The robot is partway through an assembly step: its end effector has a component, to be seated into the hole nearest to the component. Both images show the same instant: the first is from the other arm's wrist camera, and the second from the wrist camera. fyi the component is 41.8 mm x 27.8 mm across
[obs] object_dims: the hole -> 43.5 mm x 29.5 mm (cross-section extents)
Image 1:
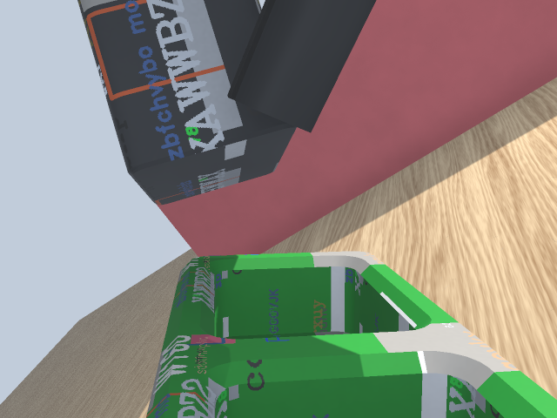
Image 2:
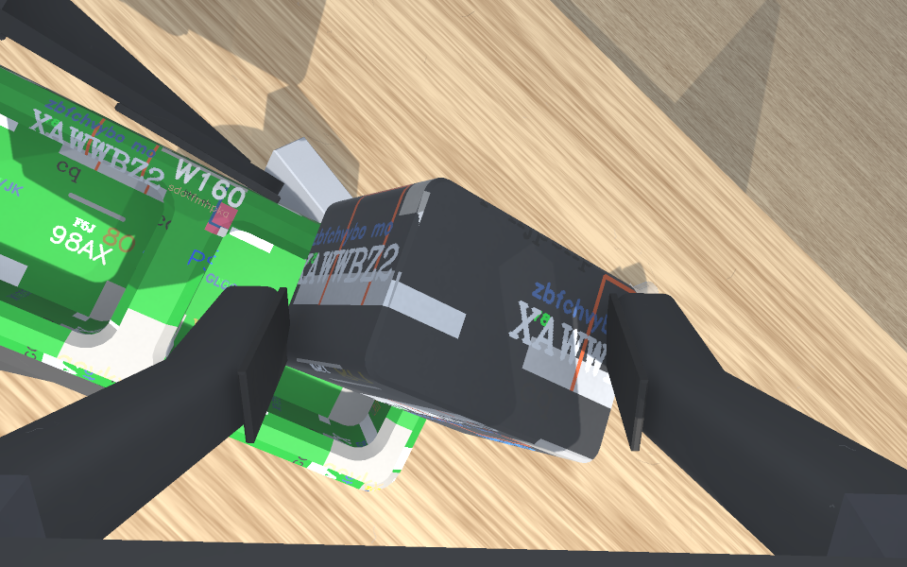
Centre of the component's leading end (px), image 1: (216, 172)
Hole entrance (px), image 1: (298, 286)
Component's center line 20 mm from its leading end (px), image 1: (186, 73)
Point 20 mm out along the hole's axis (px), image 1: (298, 172)
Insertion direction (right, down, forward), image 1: [0.01, 0.99, 0.14]
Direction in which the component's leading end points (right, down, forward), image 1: [0.30, 0.95, -0.09]
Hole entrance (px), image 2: (301, 345)
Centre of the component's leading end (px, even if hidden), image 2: (406, 323)
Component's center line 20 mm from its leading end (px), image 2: (473, 326)
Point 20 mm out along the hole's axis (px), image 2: (307, 369)
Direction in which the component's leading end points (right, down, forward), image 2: [-0.55, 0.02, 0.83]
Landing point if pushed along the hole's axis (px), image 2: (388, 305)
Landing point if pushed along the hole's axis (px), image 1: (218, 273)

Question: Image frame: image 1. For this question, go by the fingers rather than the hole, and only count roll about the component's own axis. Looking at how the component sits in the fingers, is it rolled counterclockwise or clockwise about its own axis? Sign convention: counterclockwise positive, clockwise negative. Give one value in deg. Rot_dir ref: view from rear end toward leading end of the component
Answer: -21

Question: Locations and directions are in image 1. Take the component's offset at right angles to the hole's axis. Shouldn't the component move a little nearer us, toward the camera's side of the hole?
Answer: Yes

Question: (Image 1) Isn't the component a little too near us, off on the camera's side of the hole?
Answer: No

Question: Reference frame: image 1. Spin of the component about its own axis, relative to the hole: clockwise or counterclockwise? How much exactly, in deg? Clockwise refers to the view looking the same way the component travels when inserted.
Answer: 2° counterclockwise

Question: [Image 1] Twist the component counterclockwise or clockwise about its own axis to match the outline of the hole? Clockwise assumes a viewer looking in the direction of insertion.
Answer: Clockwise

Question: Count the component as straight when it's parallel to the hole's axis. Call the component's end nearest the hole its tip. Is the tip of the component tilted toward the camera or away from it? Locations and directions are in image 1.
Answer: toward

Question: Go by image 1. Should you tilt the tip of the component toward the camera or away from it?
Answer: away
